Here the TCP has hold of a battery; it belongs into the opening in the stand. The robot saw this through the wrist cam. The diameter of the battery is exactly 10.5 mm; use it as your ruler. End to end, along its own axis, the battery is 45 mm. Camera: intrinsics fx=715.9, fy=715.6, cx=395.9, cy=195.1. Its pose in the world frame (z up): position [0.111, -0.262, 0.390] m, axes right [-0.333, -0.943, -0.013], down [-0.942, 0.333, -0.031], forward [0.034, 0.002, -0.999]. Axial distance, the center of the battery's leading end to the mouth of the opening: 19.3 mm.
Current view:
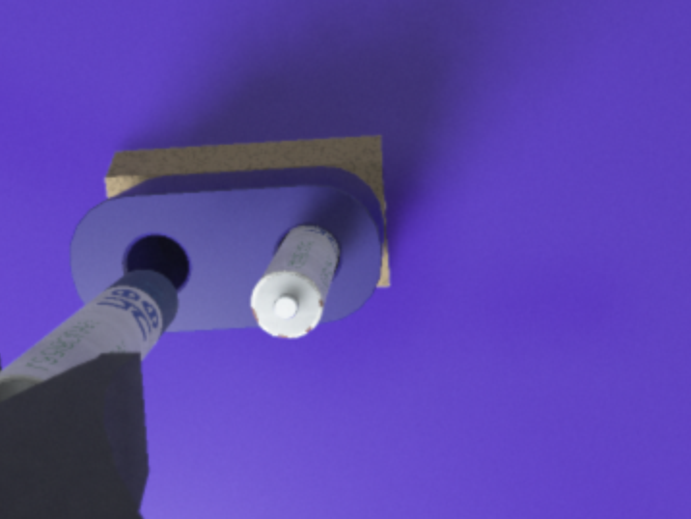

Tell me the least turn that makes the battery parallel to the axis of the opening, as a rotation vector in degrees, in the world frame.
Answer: [-5, -2, -1]
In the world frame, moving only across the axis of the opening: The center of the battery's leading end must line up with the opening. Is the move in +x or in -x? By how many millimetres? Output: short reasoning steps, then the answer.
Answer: Move right ≈ -4.4 mm, along [-0.33, -0.94, -0.01]
Move down in the image ≈ -0.1 mm, along [-0.92, 0.33, -0.22]
x: -4.4 × -0.33 + -0.1 × -0.92 = 1.5 mm
So: +x, 1.5 mm
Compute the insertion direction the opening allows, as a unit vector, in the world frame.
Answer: [0.21, -0.06, -0.98]
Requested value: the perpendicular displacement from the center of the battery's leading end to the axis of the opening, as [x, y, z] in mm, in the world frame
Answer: [1.6, 4.1, 0.1]
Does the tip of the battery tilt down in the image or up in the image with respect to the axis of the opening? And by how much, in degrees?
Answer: Down, 4°
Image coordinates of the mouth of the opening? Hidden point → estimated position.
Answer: [156, 265]
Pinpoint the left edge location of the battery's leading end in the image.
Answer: [111, 302]
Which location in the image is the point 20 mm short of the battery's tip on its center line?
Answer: [101, 344]
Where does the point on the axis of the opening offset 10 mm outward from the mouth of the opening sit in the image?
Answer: [137, 282]
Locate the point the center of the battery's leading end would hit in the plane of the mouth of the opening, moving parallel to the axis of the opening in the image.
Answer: [181, 266]
